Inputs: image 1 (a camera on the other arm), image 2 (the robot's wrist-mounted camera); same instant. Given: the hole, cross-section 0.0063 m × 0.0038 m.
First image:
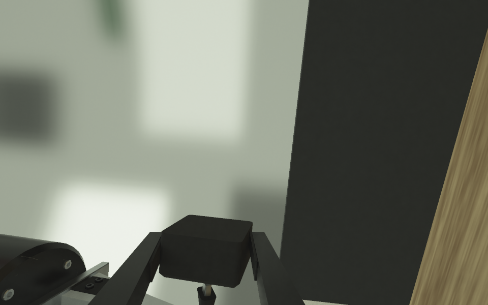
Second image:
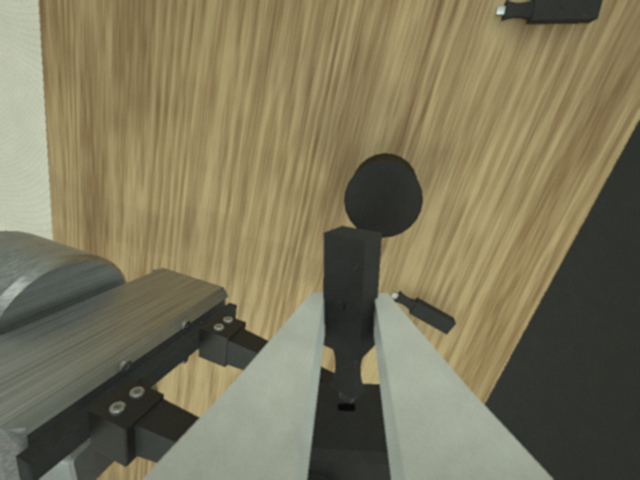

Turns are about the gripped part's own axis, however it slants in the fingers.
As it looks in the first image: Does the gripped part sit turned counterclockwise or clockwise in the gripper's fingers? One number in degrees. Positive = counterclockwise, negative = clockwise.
+31.7

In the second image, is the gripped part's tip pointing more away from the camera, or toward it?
away

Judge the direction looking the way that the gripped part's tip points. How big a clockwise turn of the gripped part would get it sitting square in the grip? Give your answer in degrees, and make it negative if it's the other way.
-31.7

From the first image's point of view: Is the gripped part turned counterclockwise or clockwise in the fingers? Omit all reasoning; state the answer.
counterclockwise
